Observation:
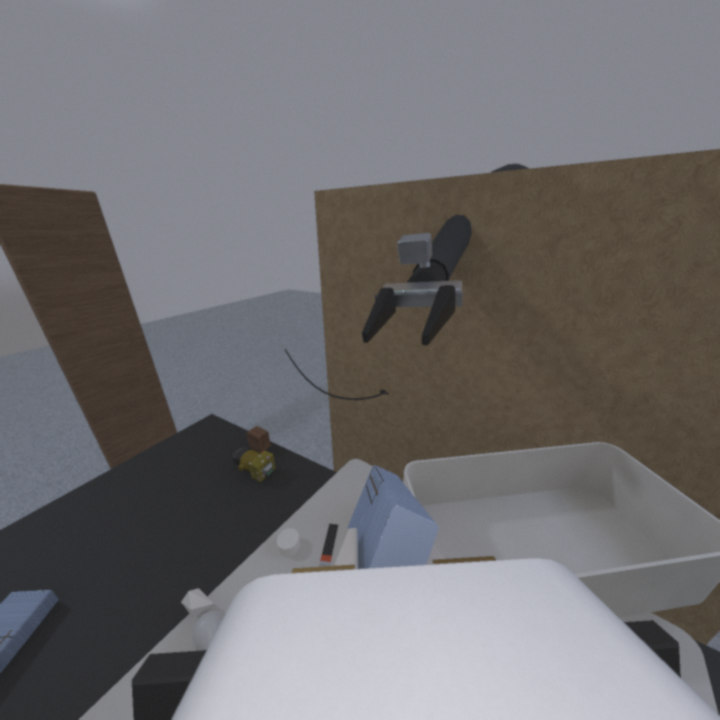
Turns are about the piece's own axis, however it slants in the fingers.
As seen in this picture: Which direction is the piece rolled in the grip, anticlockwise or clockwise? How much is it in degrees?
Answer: 27° clockwise

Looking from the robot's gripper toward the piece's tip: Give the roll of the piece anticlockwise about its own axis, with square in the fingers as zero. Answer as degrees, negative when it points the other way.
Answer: -27

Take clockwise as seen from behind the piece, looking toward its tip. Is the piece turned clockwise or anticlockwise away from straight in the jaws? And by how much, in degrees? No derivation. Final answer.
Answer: 27° clockwise

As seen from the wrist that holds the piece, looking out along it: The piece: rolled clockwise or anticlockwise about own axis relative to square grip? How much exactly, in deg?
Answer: 27° clockwise
